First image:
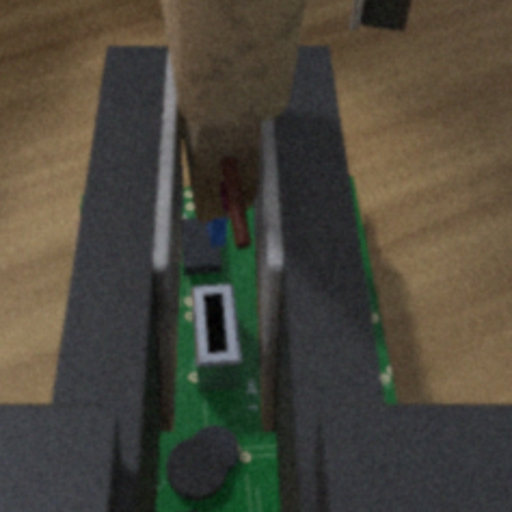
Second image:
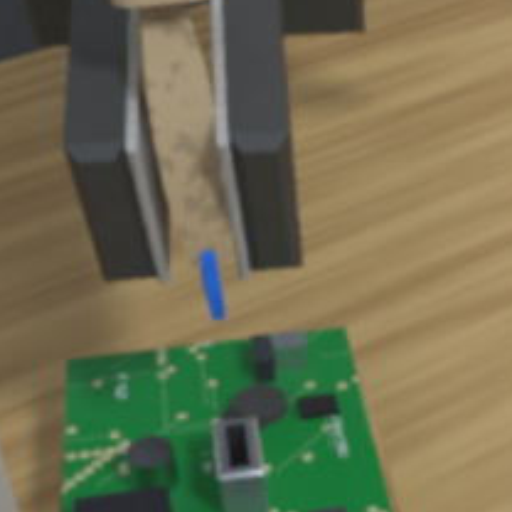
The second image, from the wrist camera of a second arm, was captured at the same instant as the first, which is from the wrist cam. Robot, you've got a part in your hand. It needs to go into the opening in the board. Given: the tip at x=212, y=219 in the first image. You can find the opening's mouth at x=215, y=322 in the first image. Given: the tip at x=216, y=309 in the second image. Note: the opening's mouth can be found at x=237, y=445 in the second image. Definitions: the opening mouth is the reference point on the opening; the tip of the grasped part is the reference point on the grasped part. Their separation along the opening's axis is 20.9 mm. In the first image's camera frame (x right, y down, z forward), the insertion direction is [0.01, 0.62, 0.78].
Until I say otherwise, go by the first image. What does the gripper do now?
Swing the part's tail end 2° left and 10° farther from the camera, pivoting on its tip. Roll it 4° clockwise, as seen from its tail end. Move the part 1.2 mm closer to the camera. Then push it straight in.
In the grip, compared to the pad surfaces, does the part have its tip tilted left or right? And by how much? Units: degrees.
Left, 2°
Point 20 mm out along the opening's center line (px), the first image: x=213, y=233
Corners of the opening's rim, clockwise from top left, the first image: x=203, y=294, x=222, y=292, x=228, y=352, x=207, y=353
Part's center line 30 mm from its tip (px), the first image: x=222, y=72
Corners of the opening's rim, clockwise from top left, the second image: x=224, y=425, x=244, y=423, x=250, y=465, x=229, y=468
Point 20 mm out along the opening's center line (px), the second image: x=216, y=309
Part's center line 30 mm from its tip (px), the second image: x=166, y=34
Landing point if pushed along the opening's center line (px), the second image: x=238, y=451
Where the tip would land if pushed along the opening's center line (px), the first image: x=214, y=313
